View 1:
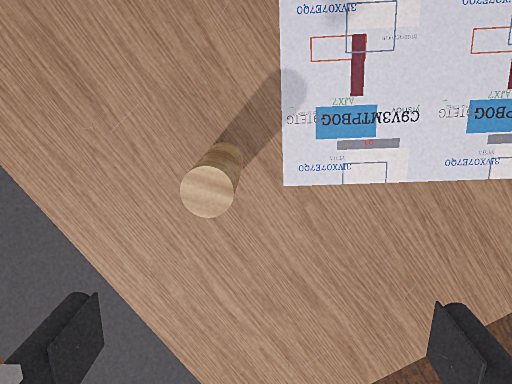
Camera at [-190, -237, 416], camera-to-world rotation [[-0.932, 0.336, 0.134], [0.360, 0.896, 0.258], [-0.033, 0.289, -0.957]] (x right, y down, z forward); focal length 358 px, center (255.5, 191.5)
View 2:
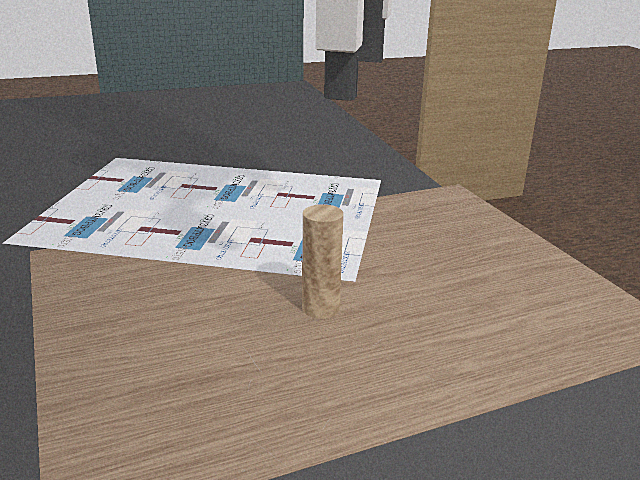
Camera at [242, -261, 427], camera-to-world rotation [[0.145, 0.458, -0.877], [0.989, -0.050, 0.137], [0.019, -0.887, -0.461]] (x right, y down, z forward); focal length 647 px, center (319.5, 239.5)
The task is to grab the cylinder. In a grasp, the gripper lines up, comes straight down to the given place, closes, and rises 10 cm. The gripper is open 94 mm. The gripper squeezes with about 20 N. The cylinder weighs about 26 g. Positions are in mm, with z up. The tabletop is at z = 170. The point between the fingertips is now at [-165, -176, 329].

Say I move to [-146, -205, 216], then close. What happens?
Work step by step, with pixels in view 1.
Open fingertips: [136, 166] and [299, 169]
Their height above the table: 46 mm
Way in: clear.
The fingers overlap it by 29 mm from their tips.
Width at the pads: 26 mm
Once gripped, the pads press on it head-on.
Weight: about 26 g
Center of mass: [217, 174], 7 mm horizontally from the middle of where it's gripped
The pads can hold that.
Answer: It's held firmly, and lifts cleanly.

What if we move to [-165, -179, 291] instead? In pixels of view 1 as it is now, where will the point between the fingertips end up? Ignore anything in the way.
[262, 254]

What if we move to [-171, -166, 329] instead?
[295, 346]

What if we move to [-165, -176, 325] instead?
[263, 315]

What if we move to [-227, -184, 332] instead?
[484, 237]

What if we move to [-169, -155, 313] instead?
[296, 340]

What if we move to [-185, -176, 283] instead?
[310, 236]

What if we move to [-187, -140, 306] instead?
[354, 346]
